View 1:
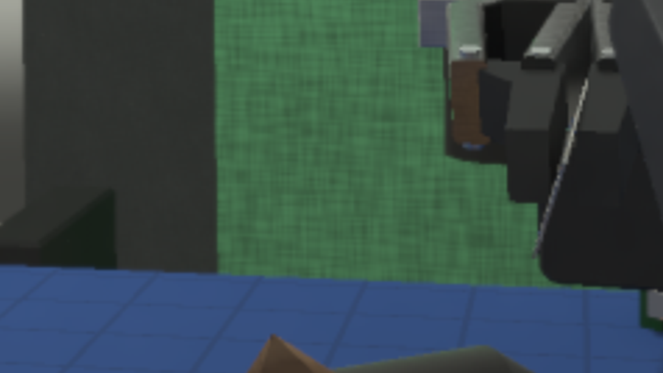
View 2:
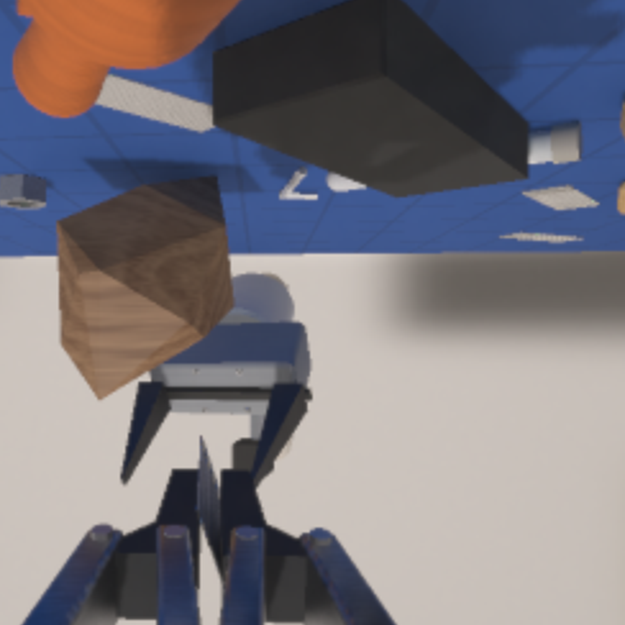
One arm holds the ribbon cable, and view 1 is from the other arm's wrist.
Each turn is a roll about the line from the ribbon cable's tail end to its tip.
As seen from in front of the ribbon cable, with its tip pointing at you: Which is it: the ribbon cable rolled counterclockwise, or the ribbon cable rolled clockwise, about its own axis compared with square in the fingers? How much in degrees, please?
clockwise, 18°
